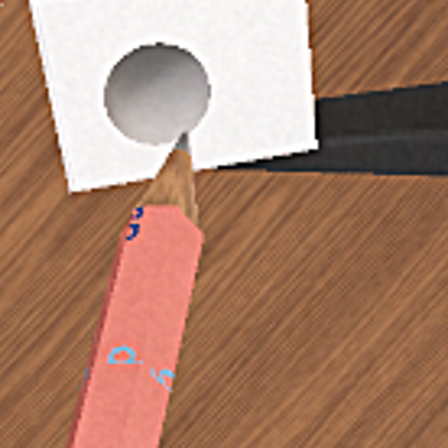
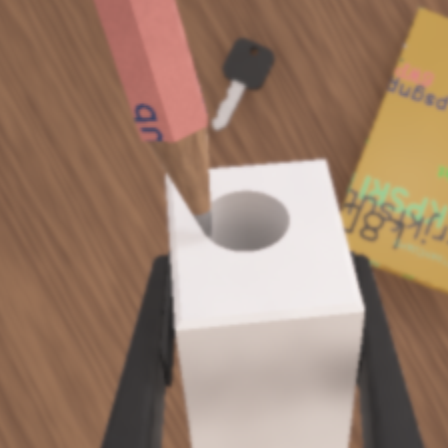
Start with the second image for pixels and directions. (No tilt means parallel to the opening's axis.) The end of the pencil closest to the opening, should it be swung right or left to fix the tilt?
It should be swung left.
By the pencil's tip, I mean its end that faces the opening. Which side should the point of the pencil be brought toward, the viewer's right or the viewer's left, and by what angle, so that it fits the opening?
The viewer's left, 11°
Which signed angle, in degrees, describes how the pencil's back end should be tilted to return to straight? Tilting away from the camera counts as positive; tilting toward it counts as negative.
-14°
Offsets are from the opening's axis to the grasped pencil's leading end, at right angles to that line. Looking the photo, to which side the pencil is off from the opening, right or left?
Left
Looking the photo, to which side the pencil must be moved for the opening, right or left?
Right
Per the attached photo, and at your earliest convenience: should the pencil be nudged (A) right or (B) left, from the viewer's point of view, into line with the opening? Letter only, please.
A
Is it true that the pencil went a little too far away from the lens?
No
